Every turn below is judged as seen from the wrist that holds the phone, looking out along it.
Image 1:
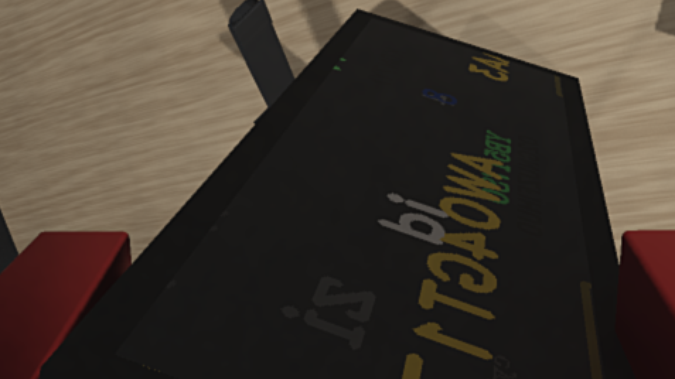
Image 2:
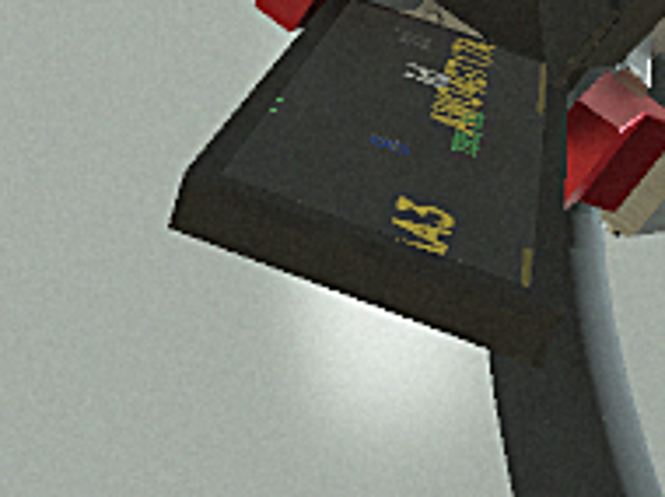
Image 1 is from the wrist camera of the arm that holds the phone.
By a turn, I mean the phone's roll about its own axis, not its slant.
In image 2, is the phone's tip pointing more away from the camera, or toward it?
Toward

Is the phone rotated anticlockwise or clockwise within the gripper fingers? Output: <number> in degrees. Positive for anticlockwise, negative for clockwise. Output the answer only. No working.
-16

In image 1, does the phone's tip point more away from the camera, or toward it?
Away
